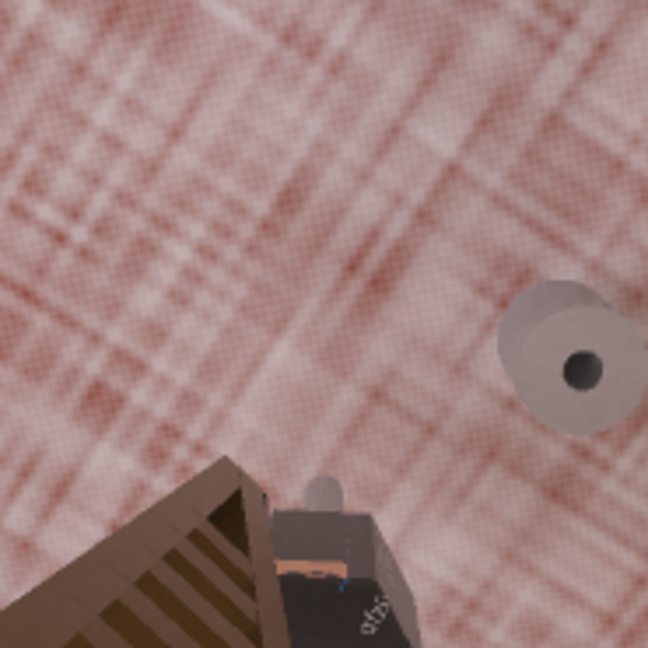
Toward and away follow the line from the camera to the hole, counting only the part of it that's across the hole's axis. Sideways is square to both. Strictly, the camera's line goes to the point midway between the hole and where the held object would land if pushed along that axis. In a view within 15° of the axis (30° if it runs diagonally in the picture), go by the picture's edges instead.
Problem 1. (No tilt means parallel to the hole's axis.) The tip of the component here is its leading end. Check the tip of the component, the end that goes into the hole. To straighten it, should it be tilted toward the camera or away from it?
Toward the camera
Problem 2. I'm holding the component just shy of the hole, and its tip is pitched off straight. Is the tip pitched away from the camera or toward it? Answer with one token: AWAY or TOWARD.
AWAY
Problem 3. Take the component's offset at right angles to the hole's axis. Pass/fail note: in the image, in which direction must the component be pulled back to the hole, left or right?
Right
